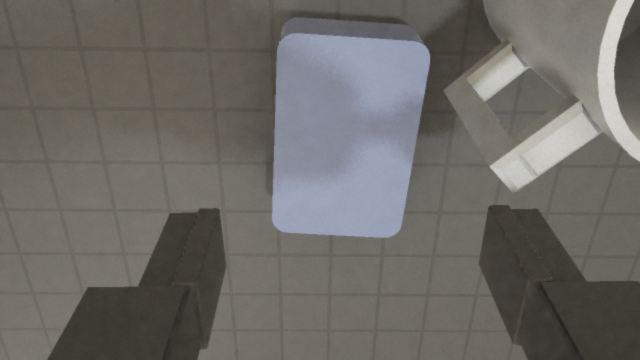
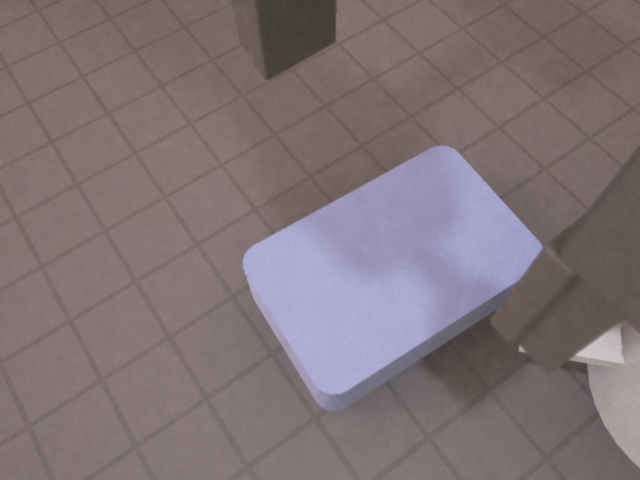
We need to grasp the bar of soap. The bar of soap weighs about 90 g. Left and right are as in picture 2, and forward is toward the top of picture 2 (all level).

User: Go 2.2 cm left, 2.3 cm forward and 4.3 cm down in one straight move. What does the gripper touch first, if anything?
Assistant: Nothing
